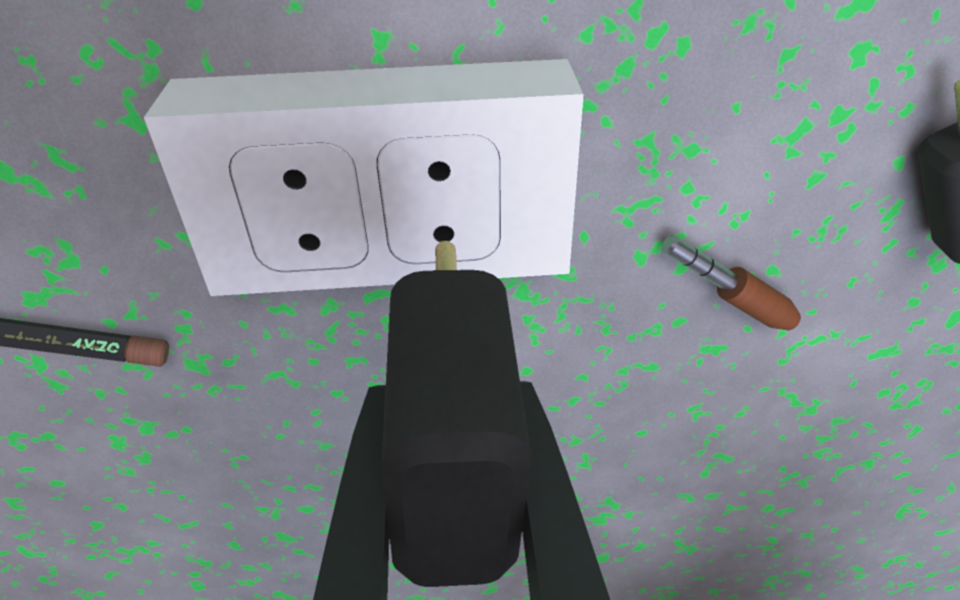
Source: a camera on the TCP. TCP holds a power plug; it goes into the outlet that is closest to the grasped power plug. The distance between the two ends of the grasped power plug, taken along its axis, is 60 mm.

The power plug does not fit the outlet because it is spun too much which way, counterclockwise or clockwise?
clockwise
